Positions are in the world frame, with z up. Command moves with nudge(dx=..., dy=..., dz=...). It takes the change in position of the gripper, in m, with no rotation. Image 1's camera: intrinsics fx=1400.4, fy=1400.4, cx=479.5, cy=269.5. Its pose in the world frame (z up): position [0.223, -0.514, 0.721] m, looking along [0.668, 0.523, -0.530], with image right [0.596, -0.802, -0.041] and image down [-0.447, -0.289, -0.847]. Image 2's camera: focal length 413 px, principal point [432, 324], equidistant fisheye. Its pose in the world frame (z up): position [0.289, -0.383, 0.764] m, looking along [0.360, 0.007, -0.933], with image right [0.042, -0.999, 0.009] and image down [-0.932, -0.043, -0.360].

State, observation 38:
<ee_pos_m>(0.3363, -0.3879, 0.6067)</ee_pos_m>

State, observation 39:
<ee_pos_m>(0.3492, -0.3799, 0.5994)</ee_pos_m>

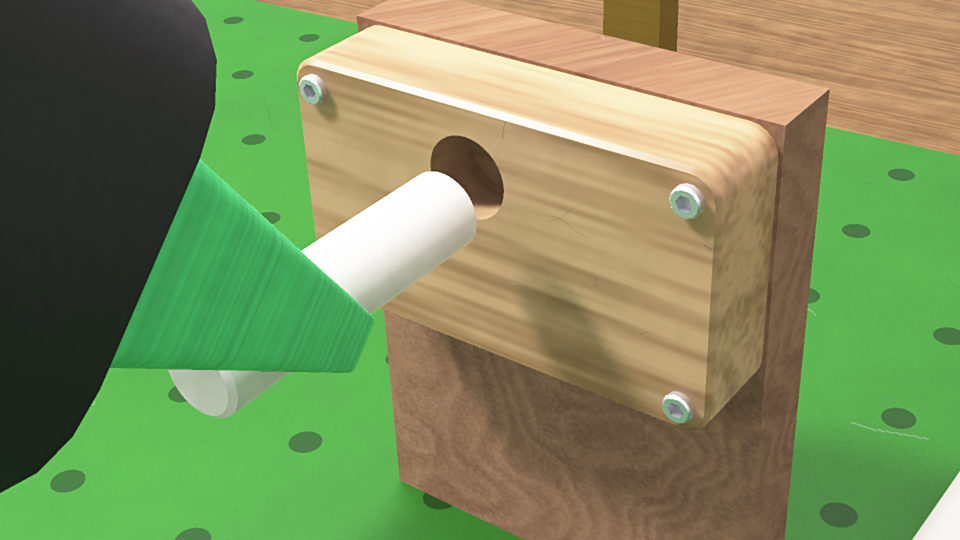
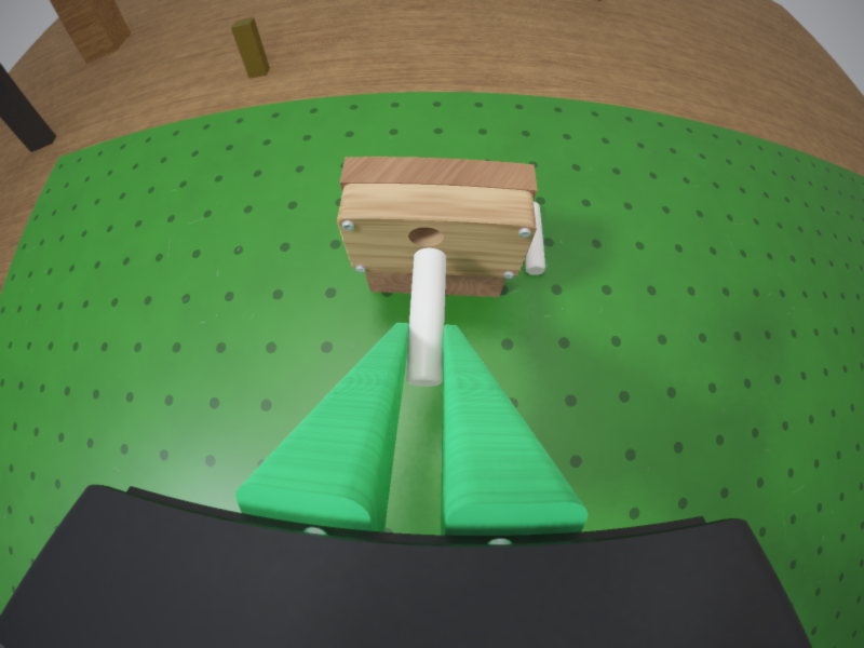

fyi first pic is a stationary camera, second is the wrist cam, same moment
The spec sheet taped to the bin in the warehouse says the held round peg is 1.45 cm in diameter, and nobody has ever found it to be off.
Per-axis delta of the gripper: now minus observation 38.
(0.0129, 0.0080, -0.0073)
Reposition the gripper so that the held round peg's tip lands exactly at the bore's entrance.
nudge(dx=0.0090, dy=0.0024, dz=0.0011)
